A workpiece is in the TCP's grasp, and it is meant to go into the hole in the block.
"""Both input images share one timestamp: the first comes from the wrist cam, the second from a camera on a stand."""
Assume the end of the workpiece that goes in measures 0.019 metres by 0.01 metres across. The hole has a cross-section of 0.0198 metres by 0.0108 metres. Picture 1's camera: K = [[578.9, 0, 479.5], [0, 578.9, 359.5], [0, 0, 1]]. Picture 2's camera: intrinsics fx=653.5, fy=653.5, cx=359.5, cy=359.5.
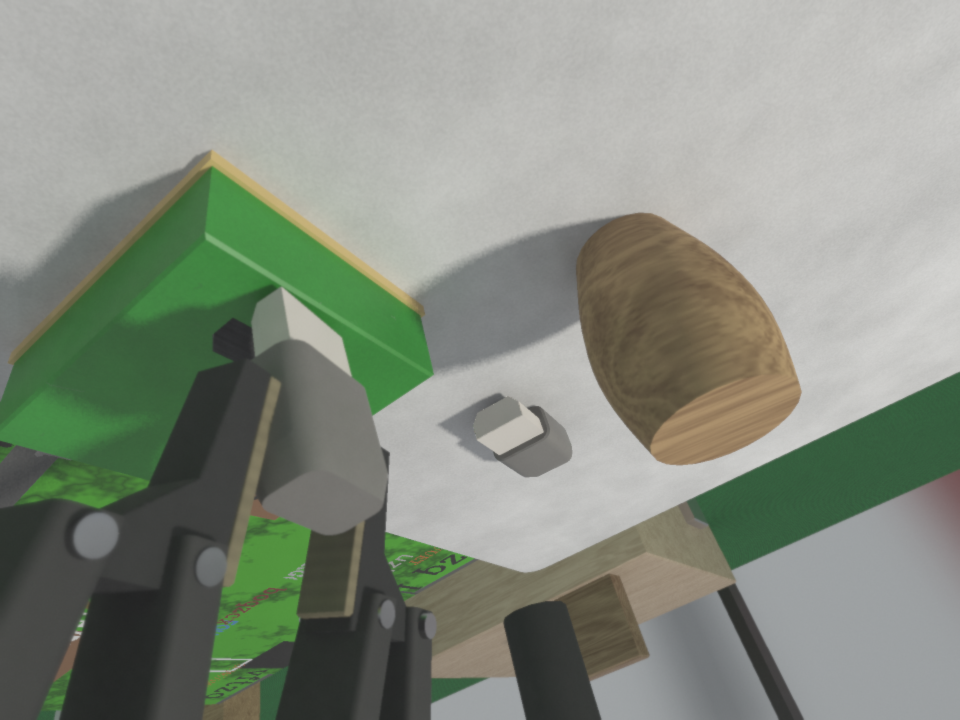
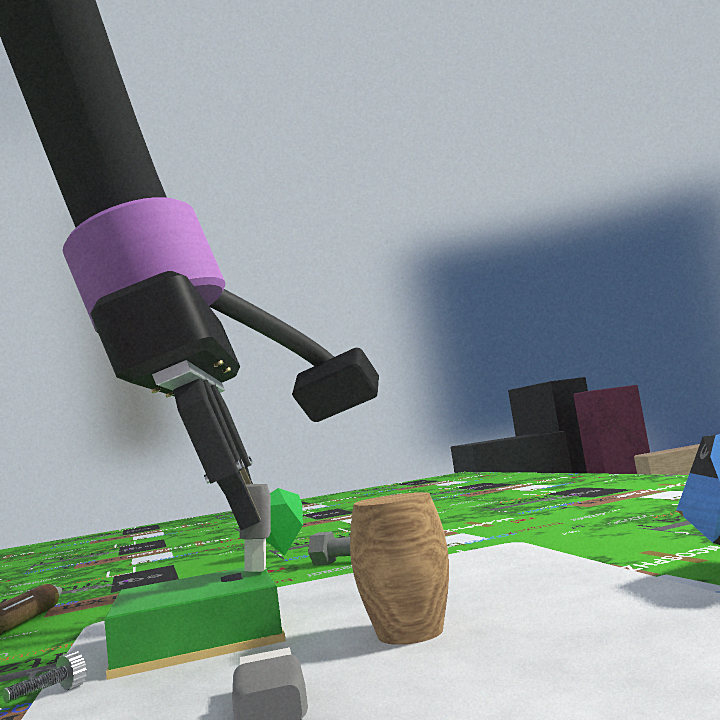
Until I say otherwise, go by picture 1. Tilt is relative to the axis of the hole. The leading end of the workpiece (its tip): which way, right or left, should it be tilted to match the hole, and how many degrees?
Right, 4.9°
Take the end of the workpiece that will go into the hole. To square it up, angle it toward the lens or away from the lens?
Toward the lens
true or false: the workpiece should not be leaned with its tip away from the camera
true
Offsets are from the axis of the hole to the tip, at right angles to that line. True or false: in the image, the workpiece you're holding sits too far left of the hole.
False
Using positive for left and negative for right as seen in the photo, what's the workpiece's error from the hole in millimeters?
-7.5 mm
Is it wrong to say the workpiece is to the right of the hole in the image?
No
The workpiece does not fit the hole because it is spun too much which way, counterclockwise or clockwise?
clockwise
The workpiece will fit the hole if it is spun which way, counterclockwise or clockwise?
counterclockwise
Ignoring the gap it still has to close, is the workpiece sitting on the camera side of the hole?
Yes
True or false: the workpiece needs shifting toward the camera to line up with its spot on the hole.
False
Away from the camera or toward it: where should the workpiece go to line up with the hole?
Away from it
